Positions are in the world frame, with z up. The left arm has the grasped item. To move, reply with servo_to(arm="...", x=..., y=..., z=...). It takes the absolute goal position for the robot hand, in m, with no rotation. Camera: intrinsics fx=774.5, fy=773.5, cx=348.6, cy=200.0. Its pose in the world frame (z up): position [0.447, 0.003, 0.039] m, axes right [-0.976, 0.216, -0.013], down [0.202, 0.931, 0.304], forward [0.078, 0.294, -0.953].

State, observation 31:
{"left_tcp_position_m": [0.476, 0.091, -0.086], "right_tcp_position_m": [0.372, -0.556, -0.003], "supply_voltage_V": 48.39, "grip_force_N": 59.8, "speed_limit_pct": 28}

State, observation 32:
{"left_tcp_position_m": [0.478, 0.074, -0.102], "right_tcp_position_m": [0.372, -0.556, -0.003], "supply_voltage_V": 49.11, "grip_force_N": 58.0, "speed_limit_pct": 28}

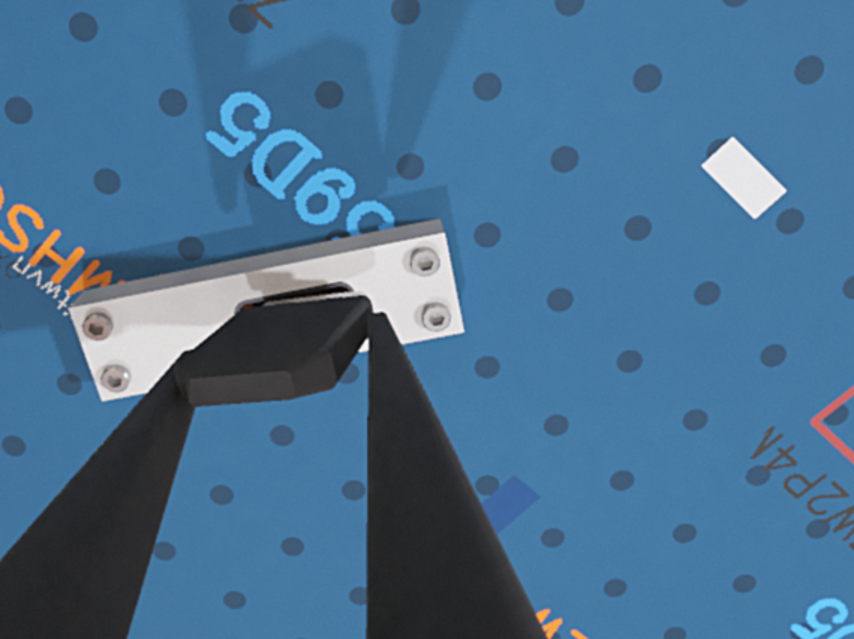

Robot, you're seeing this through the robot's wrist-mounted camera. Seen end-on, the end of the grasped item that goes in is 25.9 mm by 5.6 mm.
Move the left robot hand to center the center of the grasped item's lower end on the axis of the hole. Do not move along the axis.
servo_to(arm="left", x=0.483, y=0.075, z=-0.102)
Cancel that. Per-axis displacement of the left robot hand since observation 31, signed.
[0.002, -0.017, -0.016]
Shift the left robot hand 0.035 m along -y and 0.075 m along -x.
servo_to(arm="left", x=0.403, y=0.039, z=-0.102)
